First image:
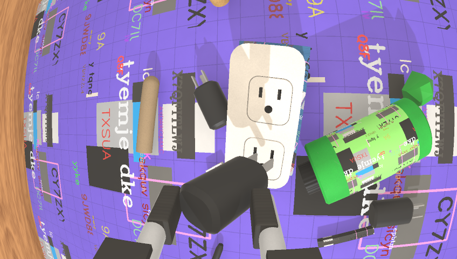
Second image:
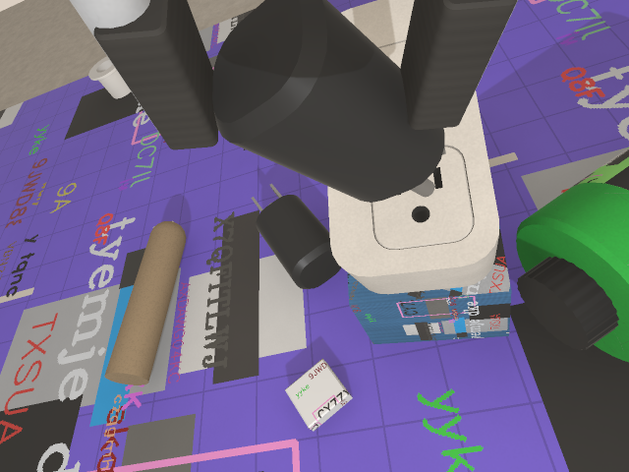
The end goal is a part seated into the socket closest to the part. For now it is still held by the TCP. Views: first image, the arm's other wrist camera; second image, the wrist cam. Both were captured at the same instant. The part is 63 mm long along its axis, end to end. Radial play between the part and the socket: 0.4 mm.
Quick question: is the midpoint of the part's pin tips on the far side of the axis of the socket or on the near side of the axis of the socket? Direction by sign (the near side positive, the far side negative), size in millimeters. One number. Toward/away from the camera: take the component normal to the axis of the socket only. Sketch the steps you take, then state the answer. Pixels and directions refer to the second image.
The second image: leading end at (424, 170), socket at (418, 196)
The first image: leading end at (264, 166), socket at (262, 159)
Let g be the gap along the axis, d the offset away from the second image's camera, and s the offset to the right in the second image
s ≈ 3.5 mm
In the second image it looks 6.6 mm out along the axis: 0.39 g + 0.92 d - 0.03 s = 6.6
In the first image it looks 4.1 mm out along the axis: 0.46 g - 0.83 d - 0.33 s = 4.1
Solving: g = 13.9 mm, d = 1.4 mm
Final answer: -1.4
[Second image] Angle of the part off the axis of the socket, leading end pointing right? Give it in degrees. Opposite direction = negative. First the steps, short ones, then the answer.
Leading end at (424, 170)
50 mm back along its center line: (302, 90)
If it were straight, that would be at (394, 48)
The difference has a component of 101.9 px left
At about 5.46 px/mm, that's 101.9 / 5.46 = 18.7 mm
Its rear end leans asin(18.7 / 50) = 22° that way, so its leading end points right
Final answer: 22
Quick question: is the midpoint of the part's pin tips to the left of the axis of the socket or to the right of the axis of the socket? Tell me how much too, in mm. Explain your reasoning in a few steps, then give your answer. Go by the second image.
Leading end at (424, 170), socket at (418, 196)
Gap along the axis ≈ 14.1 mm
Pushed straight in, it lands at (428, 189)
Its miss has a component of 11.8 px right
Scale that way ≈ 3.35 px/mm
Offset = 11.8 / 3.35 = 3.5 mm
Final answer: Right, 3.5 mm
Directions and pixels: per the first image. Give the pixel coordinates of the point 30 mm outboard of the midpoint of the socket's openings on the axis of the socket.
(253, 179)
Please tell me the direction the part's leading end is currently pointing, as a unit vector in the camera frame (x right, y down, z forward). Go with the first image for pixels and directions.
[0.64, -0.26, 0.72]
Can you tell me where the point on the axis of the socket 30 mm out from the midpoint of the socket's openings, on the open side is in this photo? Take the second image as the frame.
(404, 151)
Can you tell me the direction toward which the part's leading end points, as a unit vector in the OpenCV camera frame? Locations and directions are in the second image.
[0.66, 0.20, 0.73]
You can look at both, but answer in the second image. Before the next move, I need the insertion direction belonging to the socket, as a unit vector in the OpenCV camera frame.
[0.33, 0.29, 0.90]
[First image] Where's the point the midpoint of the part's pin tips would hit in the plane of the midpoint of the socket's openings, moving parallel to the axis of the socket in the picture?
(267, 158)
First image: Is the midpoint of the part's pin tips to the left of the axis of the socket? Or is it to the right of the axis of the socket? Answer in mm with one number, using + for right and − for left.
2.8
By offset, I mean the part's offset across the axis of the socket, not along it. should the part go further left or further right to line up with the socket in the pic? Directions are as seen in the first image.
further left
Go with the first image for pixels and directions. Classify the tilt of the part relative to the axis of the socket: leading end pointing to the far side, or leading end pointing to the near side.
Near side
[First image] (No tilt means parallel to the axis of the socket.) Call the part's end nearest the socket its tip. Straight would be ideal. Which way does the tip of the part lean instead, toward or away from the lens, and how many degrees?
Toward the lens, 7°
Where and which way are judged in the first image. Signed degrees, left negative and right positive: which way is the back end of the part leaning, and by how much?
-21°
